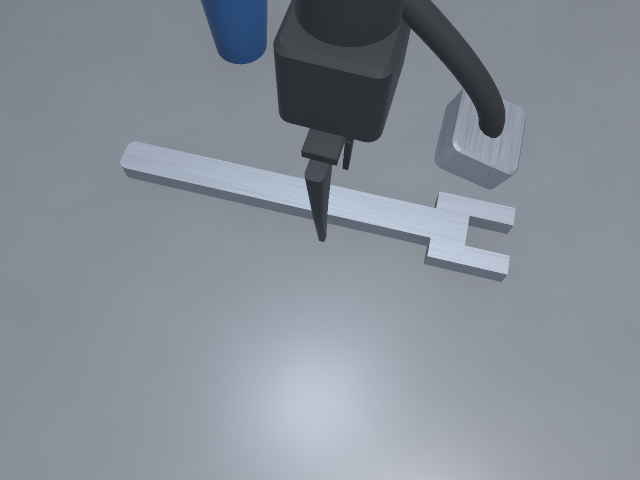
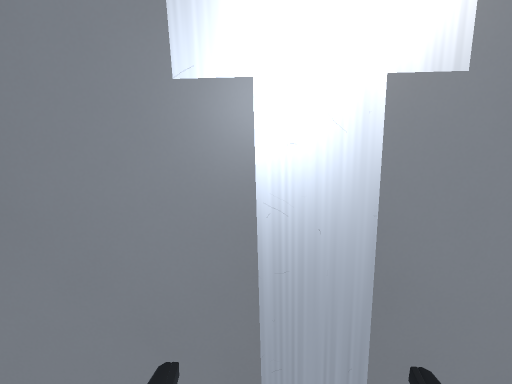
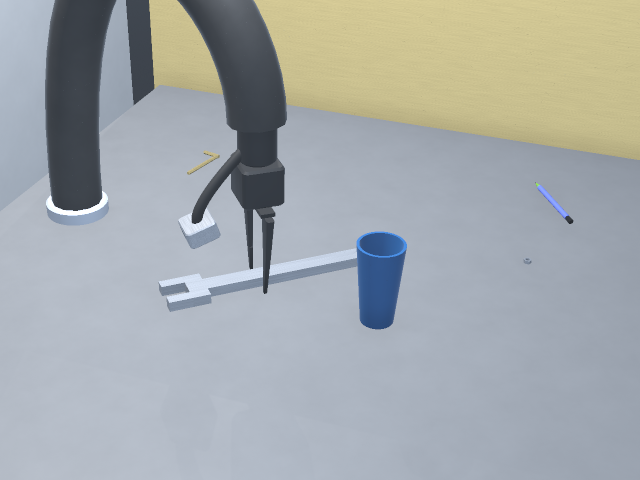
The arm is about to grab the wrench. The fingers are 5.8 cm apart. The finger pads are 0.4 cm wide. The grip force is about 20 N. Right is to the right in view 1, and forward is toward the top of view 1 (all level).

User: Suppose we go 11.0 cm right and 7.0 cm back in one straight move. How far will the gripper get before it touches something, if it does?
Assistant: About 6.6 cm
